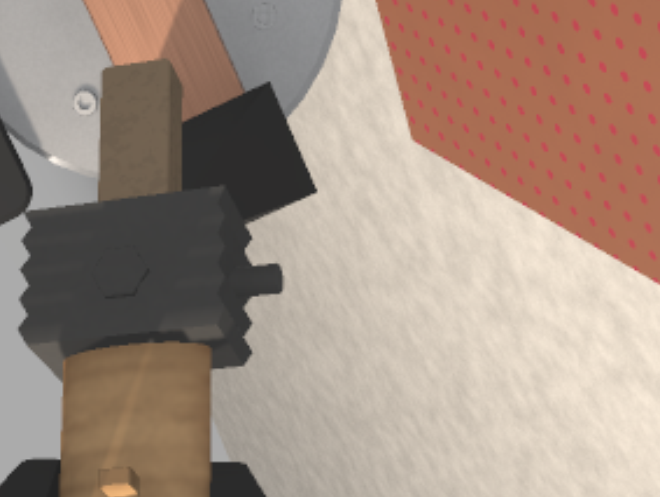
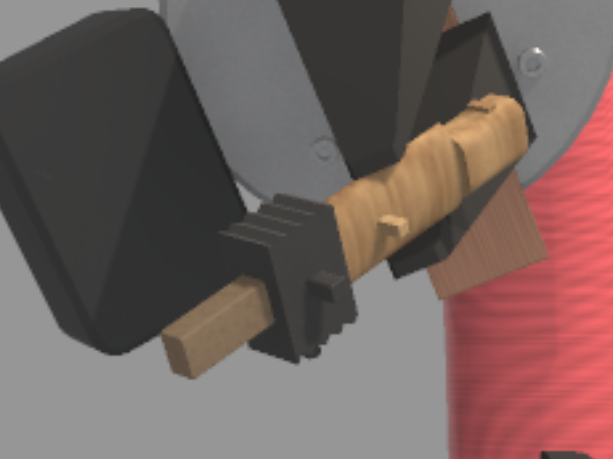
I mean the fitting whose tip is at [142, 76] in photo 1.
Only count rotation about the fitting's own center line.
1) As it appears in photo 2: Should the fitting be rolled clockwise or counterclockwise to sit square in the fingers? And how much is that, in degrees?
Counterclockwise, 15.0°
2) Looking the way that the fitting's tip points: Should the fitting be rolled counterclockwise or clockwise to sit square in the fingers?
Clockwise
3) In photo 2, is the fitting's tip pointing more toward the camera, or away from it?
Toward
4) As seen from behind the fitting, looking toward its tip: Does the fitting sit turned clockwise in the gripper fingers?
No
